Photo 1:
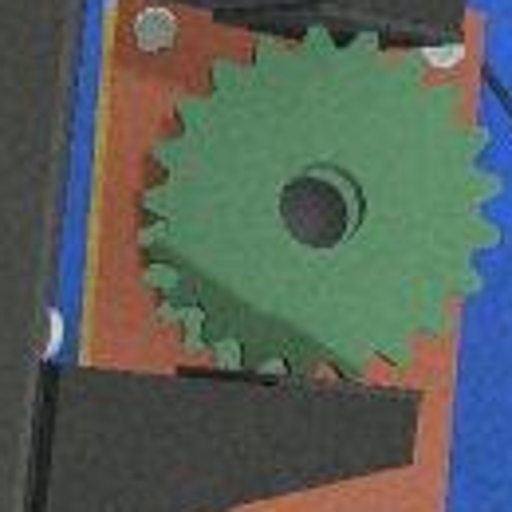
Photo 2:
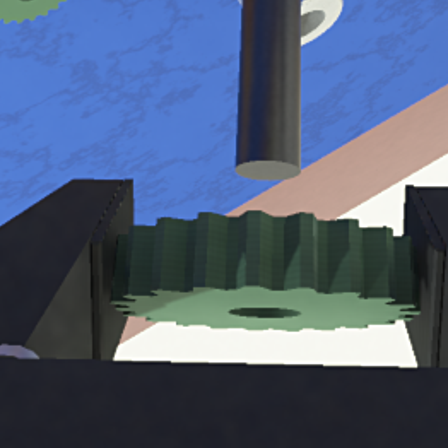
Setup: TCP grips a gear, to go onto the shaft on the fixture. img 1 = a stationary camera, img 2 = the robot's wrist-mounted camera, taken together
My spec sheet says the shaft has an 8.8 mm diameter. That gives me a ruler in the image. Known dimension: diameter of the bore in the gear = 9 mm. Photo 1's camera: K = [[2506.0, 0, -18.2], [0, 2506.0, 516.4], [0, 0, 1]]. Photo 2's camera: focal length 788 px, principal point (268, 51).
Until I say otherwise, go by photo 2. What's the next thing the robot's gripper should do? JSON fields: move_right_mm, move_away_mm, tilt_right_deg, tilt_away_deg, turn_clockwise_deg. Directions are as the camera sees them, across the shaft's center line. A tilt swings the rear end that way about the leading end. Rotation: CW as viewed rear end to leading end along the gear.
{"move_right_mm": 0.0, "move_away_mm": 0.0, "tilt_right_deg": 0, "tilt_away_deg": 0, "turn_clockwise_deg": 0}
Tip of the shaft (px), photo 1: (309, 216)
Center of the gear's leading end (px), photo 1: (316, 210)
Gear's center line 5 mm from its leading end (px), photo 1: (320, 207)
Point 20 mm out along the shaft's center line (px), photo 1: (323, 204)
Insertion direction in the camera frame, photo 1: [0.05, -0.05, 1.00]
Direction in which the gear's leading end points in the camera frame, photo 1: [0.05, -0.06, 1.00]
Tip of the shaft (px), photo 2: (267, 171)
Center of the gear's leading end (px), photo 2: (266, 248)
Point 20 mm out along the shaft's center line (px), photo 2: (264, 330)
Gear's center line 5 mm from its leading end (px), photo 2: (265, 289)
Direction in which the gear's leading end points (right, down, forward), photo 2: [0.02, -0.90, 0.44]
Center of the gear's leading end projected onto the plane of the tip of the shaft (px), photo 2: (267, 171)
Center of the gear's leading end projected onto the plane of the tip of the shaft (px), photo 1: (309, 216)
